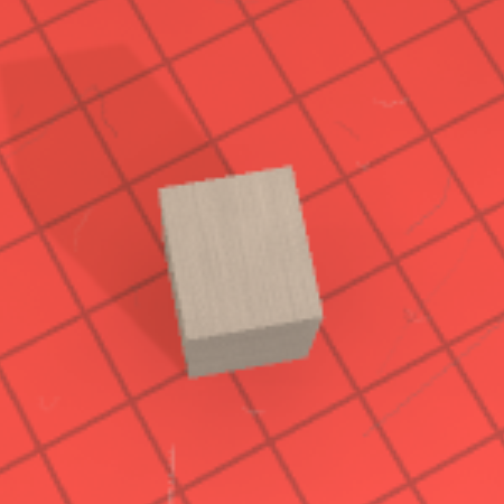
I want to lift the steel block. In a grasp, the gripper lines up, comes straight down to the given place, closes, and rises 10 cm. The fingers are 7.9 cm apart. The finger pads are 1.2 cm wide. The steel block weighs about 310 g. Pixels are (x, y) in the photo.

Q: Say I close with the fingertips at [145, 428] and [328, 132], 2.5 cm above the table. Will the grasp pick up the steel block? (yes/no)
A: yes
